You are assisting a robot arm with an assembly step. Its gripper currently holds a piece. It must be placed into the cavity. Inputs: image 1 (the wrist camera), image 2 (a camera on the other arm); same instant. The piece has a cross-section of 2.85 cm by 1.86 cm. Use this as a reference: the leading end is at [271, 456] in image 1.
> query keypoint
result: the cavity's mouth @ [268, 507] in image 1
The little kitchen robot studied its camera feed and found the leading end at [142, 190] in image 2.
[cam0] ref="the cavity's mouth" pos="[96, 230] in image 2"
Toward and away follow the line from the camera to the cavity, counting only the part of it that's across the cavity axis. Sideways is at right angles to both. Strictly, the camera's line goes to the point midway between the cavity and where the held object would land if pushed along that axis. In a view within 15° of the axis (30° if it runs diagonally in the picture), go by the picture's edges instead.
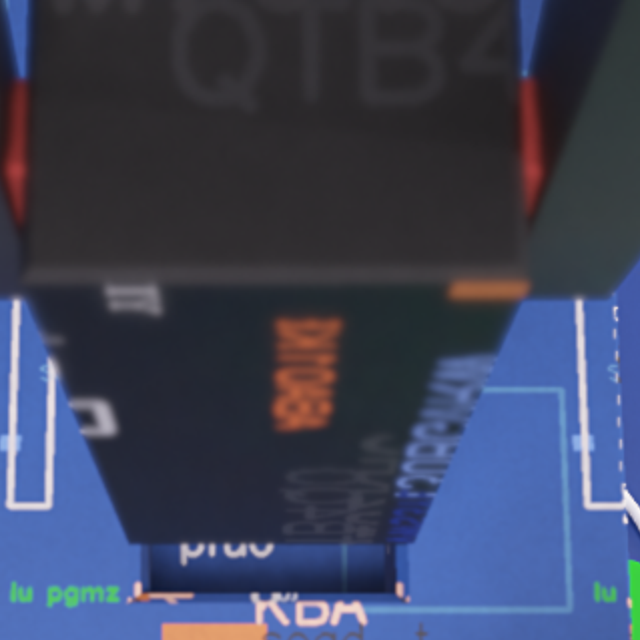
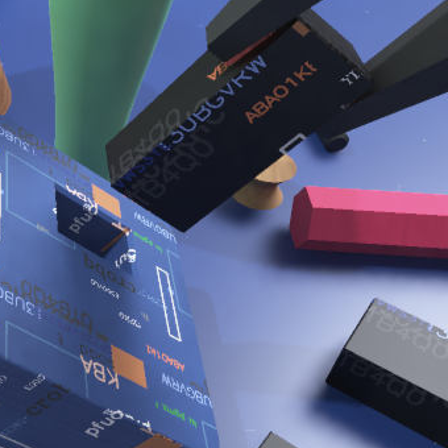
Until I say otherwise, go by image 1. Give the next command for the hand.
It's lined up and straight, so guide it straight in.
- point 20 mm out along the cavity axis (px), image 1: [269, 456]
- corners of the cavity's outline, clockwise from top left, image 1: [141, 425], [395, 425], [398, 591], [139, 591]
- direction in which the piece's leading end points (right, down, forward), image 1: [0.01, 0.17, 0.99]
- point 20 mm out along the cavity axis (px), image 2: [143, 190]
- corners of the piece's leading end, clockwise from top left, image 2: [105, 149], [171, 193], [180, 231], [111, 187]
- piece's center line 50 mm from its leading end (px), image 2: [283, 70]
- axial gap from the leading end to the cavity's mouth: 20.0 mm
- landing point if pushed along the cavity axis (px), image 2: [96, 230]
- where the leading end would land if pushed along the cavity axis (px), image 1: [269, 507]
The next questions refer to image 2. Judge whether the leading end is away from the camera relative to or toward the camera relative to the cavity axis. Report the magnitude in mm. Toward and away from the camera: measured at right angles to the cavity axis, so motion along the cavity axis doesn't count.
toward, 0.1 mm
